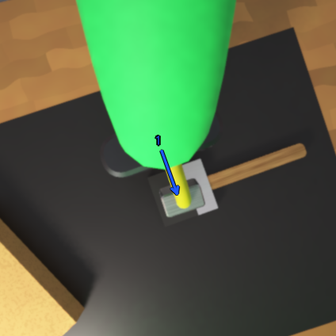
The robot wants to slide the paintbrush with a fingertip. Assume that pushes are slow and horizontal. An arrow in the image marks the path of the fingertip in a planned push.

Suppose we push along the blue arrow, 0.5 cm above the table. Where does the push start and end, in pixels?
From (161, 151) to (176, 193)

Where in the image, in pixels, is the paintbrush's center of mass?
(208, 183)

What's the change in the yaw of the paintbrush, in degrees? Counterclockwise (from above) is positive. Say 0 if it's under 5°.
16
